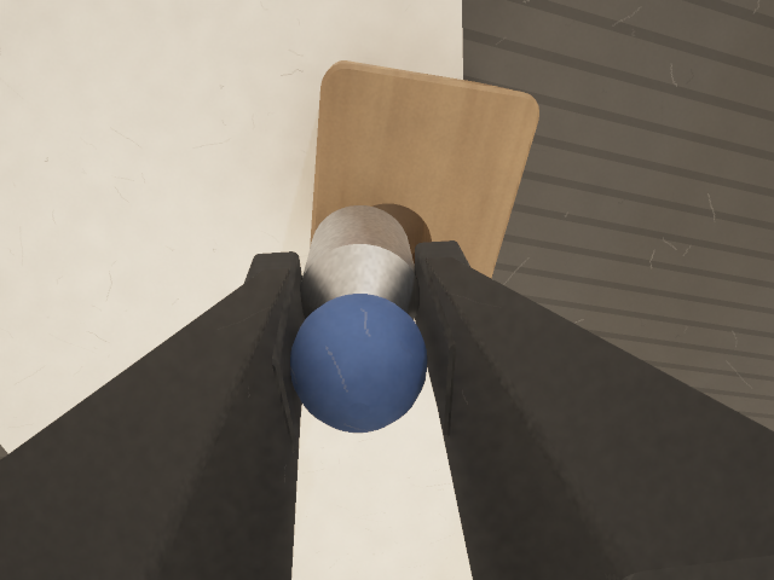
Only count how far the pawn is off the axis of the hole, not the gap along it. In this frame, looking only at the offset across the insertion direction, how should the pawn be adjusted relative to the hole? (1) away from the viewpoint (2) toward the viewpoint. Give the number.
1
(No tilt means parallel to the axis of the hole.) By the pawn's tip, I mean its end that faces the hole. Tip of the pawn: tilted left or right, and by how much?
Right by 2°
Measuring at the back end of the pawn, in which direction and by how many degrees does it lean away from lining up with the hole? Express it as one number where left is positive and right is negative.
+2°
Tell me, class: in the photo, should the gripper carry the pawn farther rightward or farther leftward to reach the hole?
It should carry it farther rightward.
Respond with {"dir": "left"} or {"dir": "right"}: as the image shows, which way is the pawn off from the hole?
{"dir": "left"}
